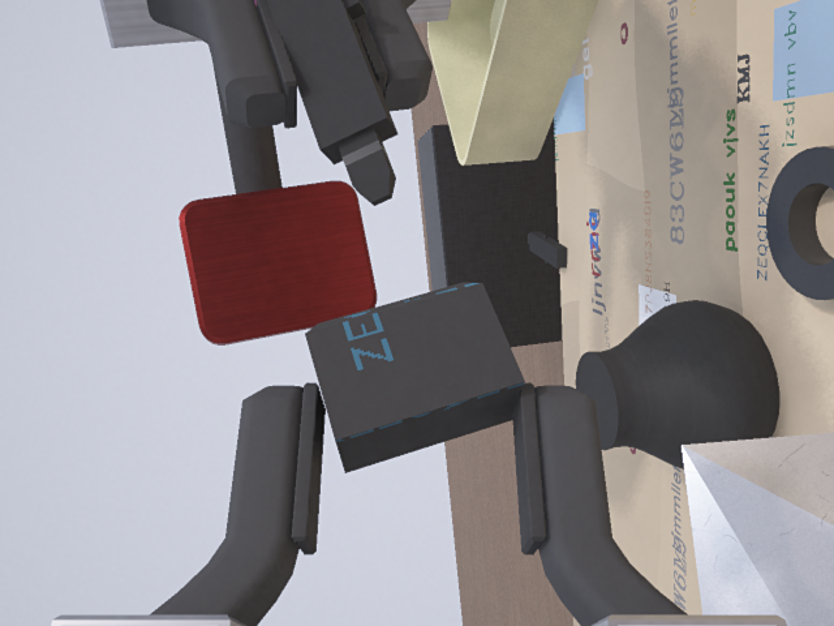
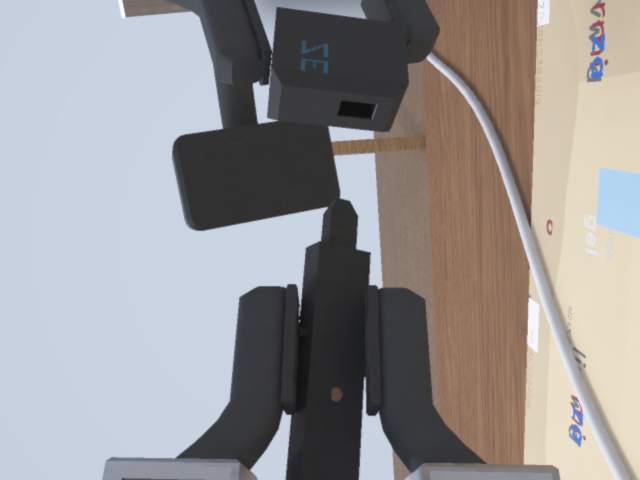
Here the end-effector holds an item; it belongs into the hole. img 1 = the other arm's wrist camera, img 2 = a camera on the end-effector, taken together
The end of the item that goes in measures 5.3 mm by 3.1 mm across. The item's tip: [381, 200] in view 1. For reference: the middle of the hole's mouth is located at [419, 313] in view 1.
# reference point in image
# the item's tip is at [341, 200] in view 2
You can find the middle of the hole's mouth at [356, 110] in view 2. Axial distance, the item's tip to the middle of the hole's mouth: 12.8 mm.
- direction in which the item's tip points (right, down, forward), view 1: [0.33, 0.90, -0.28]
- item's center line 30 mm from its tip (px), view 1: [313, 18]
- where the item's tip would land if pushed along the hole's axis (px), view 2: [341, 141]
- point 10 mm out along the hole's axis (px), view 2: [357, 157]
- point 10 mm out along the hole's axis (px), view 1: [397, 254]
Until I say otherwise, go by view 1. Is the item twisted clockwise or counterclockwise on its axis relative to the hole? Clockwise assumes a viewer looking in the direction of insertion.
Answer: clockwise
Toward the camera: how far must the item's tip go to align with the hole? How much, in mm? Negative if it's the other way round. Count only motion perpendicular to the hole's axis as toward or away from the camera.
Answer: -9.1
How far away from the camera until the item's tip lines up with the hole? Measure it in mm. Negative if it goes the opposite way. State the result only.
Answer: 9.1
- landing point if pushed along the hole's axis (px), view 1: [411, 280]
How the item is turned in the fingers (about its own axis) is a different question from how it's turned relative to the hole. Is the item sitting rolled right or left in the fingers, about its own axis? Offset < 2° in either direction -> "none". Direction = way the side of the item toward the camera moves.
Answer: left
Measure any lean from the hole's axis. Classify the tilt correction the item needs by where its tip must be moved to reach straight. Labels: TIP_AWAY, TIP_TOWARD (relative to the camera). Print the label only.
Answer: TIP_TOWARD
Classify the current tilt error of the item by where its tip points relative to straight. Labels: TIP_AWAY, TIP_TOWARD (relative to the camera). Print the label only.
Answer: TIP_AWAY
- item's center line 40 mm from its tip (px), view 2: [324, 441]
